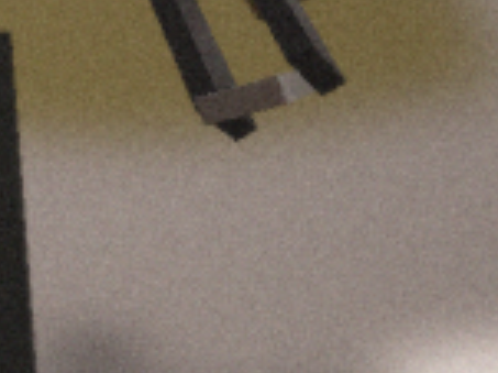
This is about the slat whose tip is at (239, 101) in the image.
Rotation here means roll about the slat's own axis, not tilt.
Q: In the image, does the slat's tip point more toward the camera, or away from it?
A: Toward

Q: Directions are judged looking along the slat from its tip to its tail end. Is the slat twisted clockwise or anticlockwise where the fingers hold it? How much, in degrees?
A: Clockwise, 13°
